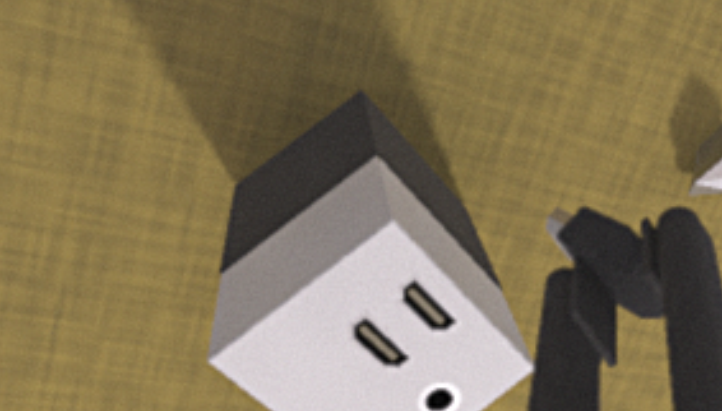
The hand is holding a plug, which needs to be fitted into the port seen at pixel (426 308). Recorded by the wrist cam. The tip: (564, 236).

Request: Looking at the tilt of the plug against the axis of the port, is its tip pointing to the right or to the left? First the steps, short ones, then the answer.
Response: Tip at (564, 236)
20 mm back along its center line: (627, 269)
If it were straight, that would be at (595, 283)
The difference has a component of 35.9 px to the right
At about 5.43 px/mm, that's 35.9 / 5.43 = 6.6 mm
Its back end leans asin(6.6 / 20) = 19° that way, so its tip points to the left
Final answer: Left
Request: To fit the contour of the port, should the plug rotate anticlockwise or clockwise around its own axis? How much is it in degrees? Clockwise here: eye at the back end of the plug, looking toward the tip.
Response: 1° anticlockwise
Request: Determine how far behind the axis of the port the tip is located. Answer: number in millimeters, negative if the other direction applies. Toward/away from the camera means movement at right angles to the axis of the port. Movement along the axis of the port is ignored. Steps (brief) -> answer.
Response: Tip at (564, 236), port at (426, 308)
Gap along the axis ≈ 15.7 mm
Pushed straight in, it lands at (544, 206)
Its miss has a component of 45.7 px toward the viewer
Scale that way ≈ 4.01 px/mm
Offset = 45.7 / 4.01 = 11.4 mm
Final answer: -11.4
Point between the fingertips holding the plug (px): (628, 262)
